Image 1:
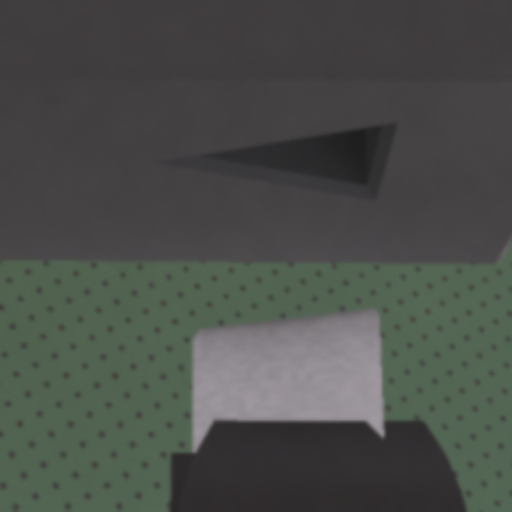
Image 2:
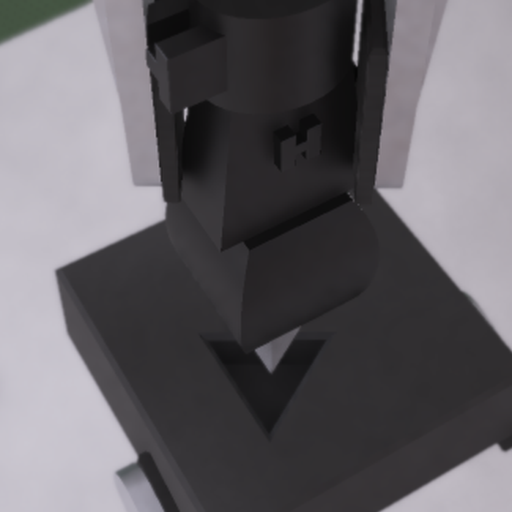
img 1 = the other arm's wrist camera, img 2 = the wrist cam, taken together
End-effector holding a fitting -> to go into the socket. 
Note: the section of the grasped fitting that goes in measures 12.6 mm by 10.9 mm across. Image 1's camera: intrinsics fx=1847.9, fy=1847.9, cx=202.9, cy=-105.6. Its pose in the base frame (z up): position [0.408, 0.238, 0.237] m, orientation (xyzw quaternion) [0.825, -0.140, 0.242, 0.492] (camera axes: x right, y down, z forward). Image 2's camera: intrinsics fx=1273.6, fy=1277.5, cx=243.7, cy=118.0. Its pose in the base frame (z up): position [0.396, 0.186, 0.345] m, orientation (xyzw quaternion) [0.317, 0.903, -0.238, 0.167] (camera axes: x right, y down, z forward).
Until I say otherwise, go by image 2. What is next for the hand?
It's lined up and straight, so slide it straight in.
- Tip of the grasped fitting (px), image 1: (311, 329)
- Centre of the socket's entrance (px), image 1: (308, 163)
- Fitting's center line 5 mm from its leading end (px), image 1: (313, 412)
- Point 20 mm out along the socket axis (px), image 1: (313, 488)
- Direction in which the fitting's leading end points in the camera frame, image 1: [0.00, -0.91, 0.42]
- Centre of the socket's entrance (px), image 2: (267, 367)
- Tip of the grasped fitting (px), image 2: (269, 320)
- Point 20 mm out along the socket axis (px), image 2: (269, 272)
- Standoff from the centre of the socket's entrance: 10.7 mm
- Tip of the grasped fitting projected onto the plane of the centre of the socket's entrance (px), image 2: (268, 368)
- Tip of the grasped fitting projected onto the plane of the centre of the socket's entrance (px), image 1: (309, 162)
